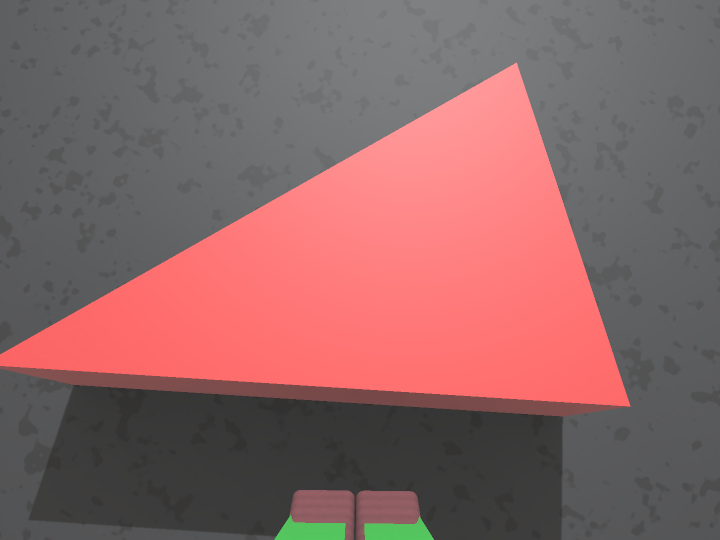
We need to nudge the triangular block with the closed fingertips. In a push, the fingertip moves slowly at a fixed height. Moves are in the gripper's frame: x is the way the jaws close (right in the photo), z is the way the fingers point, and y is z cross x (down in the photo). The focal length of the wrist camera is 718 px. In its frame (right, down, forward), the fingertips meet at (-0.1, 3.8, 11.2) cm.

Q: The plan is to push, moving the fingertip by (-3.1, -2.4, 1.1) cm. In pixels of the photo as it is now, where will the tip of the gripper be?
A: (169, 342)

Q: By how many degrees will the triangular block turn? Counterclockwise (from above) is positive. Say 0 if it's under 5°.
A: -15

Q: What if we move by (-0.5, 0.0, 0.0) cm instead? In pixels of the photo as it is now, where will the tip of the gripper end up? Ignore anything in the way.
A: (325, 513)
